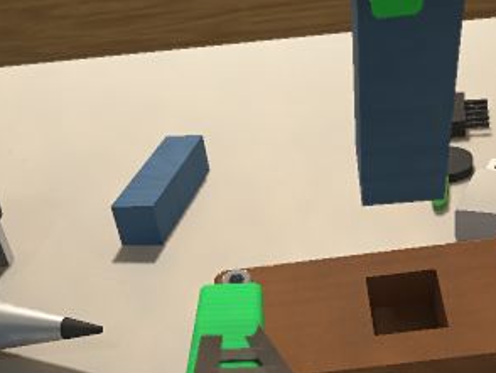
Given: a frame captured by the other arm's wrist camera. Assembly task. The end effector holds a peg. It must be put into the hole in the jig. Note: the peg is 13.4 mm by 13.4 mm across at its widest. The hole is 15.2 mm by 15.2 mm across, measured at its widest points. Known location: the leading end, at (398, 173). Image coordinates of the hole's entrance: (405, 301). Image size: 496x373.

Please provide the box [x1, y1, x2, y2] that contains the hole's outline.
[365, 268, 448, 335]

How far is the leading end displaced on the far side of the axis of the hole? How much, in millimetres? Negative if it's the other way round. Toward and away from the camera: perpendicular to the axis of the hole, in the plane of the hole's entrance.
-1.3

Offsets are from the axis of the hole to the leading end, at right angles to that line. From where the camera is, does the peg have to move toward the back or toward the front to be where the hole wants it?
back

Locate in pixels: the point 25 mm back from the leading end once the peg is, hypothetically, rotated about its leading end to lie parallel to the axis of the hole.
(398, 48)

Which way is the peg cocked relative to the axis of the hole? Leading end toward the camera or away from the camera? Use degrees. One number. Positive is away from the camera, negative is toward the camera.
1

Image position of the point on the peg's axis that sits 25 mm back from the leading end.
(402, 49)

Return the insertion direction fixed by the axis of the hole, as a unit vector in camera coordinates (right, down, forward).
[0.11, 0.58, 0.81]

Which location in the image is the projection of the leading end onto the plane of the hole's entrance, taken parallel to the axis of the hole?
(398, 306)
